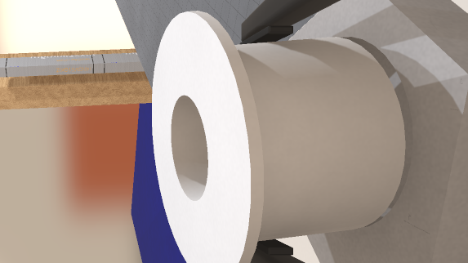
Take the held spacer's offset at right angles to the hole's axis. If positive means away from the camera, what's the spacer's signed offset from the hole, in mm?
-2.4 mm

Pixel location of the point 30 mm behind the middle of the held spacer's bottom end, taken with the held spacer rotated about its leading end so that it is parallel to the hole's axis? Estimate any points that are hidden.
(186, 140)

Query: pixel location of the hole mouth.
(338, 133)

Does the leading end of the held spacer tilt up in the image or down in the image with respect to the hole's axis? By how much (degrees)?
Up, 2.9 degrees

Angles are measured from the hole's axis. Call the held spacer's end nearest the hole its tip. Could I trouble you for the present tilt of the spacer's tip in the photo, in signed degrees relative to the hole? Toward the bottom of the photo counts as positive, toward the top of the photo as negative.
-2.9°

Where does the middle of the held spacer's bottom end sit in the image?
(328, 133)

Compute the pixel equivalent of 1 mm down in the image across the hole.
4.7

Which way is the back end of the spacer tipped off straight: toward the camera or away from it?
The back end is tipped toward the camera.

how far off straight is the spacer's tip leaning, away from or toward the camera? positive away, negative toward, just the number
+2.5°

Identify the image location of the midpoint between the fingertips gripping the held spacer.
(249, 140)

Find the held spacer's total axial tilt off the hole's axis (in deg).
3.8 degrees
